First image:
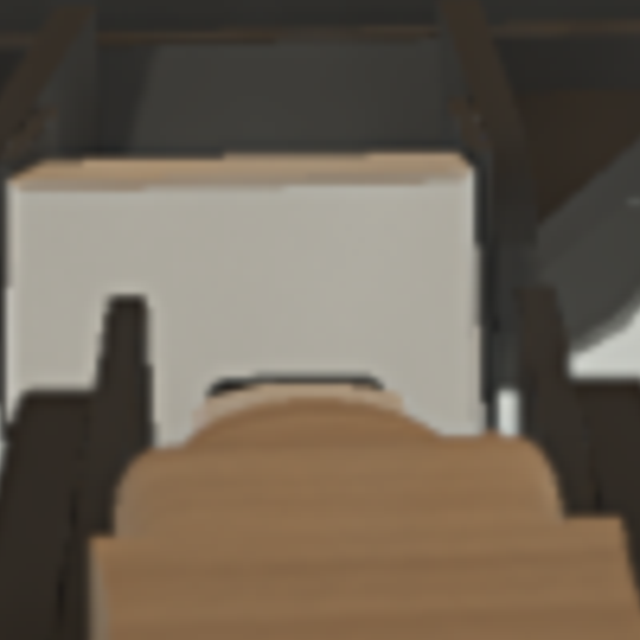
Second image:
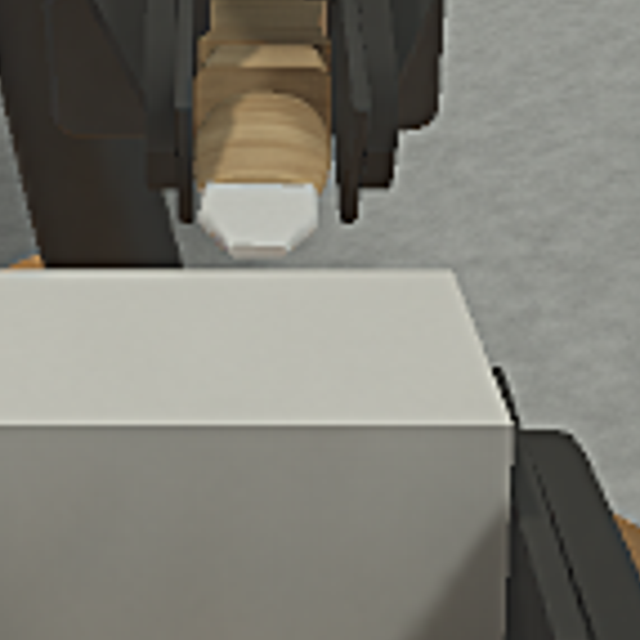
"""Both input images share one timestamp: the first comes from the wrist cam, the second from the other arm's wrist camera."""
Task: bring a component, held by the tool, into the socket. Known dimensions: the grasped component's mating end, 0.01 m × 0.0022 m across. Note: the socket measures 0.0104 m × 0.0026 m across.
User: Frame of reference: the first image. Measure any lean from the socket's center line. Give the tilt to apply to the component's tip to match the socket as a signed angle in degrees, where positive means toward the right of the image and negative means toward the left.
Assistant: +3°

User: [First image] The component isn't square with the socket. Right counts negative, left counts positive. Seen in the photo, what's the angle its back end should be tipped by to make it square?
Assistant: 3°

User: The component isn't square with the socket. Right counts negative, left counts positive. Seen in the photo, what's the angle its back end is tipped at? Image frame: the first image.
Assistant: -3°

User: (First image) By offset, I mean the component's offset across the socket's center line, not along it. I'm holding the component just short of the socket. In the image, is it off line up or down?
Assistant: up

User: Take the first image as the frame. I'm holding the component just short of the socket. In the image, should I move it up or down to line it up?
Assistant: down
